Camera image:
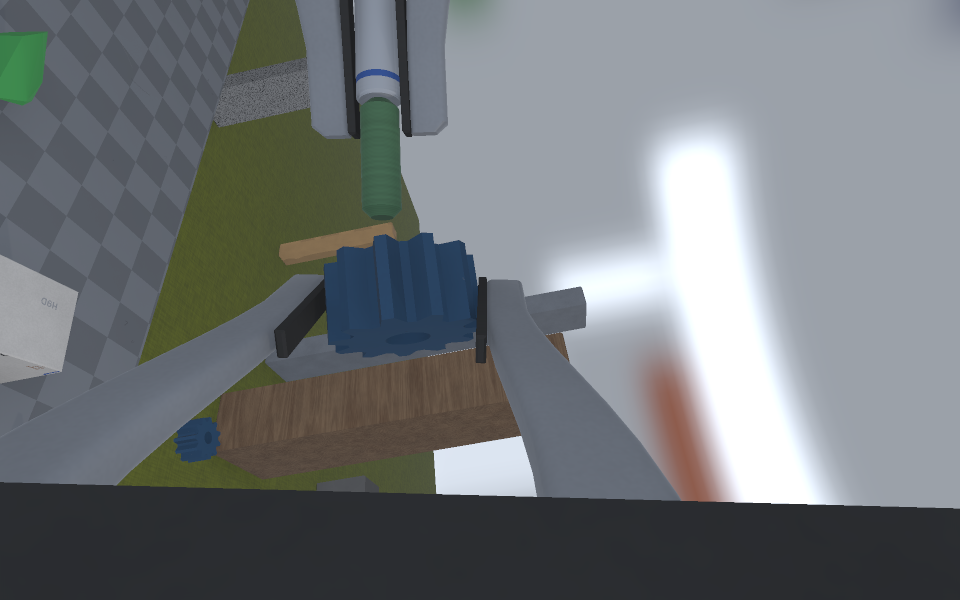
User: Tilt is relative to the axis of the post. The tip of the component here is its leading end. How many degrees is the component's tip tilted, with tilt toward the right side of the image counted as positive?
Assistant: -4°
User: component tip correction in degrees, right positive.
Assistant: 4
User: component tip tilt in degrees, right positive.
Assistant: -4
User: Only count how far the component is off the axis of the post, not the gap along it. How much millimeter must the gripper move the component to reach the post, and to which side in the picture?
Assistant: 3.5 mm to the left
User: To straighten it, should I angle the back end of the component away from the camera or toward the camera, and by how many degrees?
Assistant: Away from the camera, 14 degrees
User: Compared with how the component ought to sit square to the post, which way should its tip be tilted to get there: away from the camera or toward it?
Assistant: Toward it
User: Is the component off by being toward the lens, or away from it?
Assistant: Away from the lens, 2.2 mm.
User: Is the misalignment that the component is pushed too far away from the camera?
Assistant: Yes
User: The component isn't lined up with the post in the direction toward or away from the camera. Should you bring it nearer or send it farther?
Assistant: Nearer
